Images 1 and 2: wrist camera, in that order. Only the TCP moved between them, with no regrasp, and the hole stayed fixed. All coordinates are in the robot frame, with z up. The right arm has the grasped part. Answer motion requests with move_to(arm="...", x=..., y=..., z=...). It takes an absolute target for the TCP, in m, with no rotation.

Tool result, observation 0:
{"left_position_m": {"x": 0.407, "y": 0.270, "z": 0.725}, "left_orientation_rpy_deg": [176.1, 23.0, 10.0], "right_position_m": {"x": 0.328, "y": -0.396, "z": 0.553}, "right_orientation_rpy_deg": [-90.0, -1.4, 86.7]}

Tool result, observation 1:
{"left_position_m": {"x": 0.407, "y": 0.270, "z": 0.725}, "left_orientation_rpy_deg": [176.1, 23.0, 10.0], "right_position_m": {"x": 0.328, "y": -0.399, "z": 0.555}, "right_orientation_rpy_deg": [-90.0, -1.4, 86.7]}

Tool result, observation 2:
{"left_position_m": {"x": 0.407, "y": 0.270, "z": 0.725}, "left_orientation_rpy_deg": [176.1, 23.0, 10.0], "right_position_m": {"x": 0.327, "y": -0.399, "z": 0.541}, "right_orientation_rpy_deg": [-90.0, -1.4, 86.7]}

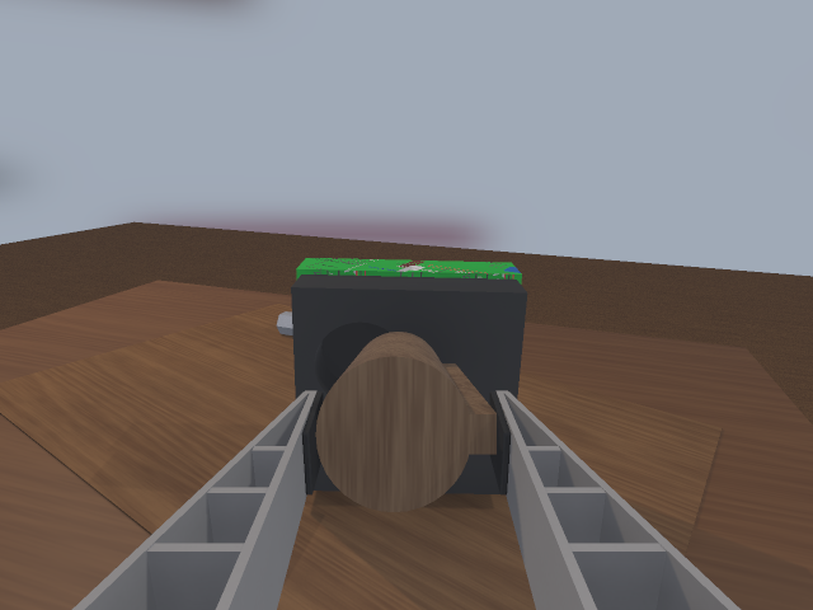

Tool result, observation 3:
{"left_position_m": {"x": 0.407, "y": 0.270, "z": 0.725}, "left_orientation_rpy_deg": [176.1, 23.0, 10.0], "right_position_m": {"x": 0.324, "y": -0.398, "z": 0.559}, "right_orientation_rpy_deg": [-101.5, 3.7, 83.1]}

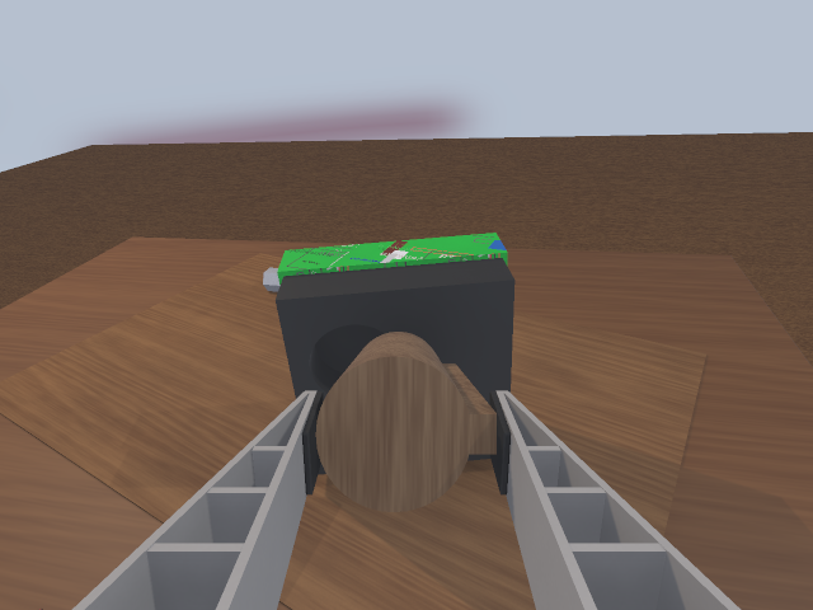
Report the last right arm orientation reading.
[-101.5, 3.7, 83.1]
